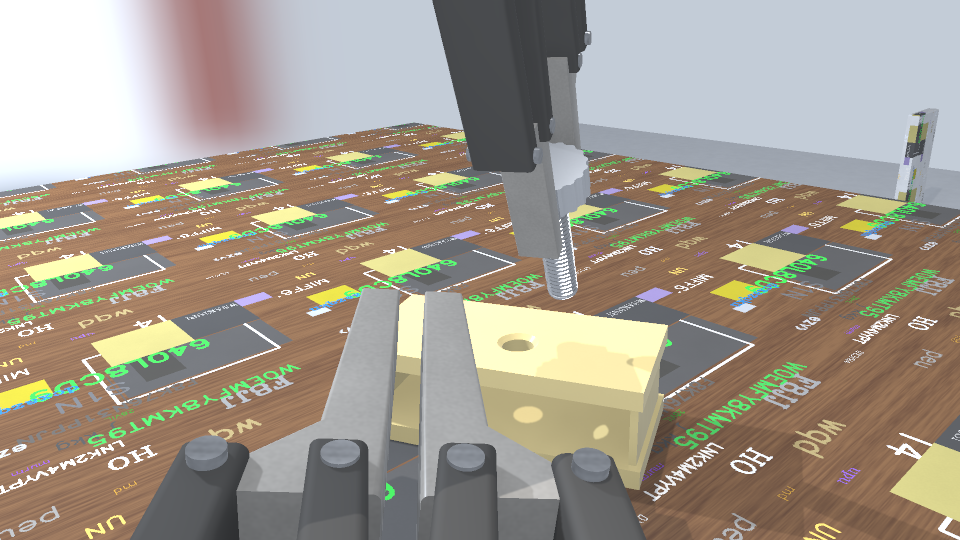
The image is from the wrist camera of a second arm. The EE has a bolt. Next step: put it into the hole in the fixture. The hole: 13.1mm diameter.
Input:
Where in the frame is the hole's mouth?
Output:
(517, 342)

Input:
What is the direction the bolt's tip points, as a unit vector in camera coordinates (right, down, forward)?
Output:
[0.18, 0.72, 0.67]

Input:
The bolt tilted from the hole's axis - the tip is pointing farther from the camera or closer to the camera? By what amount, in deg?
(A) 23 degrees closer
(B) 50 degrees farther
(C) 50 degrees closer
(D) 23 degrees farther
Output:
D

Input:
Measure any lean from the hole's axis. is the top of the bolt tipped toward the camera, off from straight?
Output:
yes

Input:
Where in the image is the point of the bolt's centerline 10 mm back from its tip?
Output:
(560, 271)

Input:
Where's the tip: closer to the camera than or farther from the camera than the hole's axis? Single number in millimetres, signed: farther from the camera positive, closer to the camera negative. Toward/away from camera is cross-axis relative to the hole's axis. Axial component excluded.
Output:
-3

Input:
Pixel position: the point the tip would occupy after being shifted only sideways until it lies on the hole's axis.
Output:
(516, 286)

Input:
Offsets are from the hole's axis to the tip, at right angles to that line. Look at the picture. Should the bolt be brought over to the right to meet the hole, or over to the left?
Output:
left

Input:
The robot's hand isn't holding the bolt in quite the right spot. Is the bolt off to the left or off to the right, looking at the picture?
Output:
It's off to the right.

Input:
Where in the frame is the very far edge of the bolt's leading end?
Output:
(561, 279)

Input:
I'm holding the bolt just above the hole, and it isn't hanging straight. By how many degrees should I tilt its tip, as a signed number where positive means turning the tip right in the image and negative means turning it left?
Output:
-7°

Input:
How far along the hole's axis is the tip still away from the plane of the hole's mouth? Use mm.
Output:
24 mm

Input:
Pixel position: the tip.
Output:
(562, 289)

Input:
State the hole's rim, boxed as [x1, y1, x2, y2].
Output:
[502, 335, 533, 349]

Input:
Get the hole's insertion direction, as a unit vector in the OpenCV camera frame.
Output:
[0.04, 0.94, 0.35]

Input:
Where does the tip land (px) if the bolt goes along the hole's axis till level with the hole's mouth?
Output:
(562, 345)

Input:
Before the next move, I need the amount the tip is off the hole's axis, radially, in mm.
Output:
19
